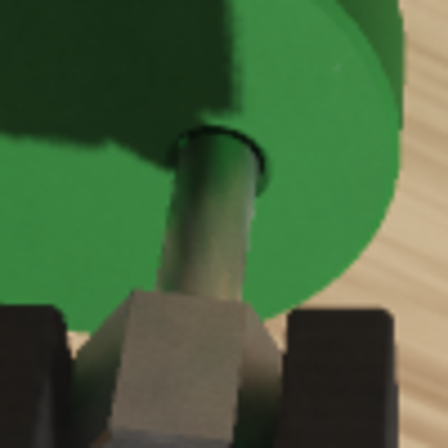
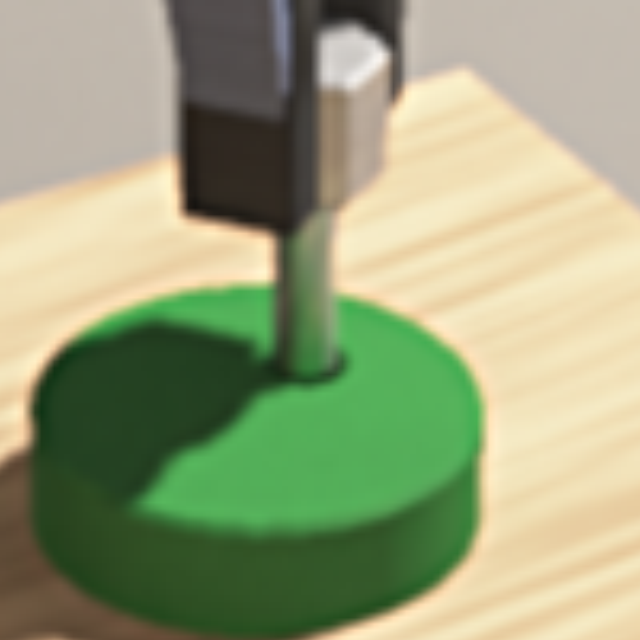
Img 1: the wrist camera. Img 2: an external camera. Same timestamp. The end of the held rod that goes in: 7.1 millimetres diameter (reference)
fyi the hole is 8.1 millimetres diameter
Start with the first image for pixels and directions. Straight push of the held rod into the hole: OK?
Yes. It's lined up and straight, so slide it straight in.
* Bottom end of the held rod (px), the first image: (217, 165)
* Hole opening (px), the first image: (218, 167)
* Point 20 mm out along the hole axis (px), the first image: (194, 327)
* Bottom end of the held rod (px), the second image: (303, 360)
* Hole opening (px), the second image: (306, 362)
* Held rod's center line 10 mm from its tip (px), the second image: (304, 283)
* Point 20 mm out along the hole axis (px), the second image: (307, 206)
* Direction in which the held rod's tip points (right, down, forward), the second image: [0.03, 0.84, 0.54]
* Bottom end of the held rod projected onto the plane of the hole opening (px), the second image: (303, 362)
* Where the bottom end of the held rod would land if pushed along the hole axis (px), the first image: (217, 164)
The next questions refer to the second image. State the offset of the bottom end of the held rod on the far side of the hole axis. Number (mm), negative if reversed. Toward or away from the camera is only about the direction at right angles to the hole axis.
0.1
